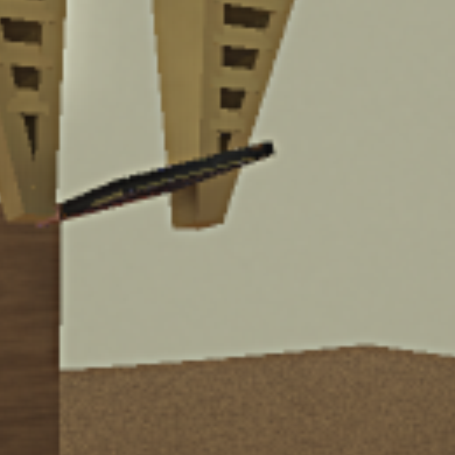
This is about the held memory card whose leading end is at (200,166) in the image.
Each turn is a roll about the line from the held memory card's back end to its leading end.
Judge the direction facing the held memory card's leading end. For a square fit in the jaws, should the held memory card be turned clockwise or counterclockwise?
clockwise
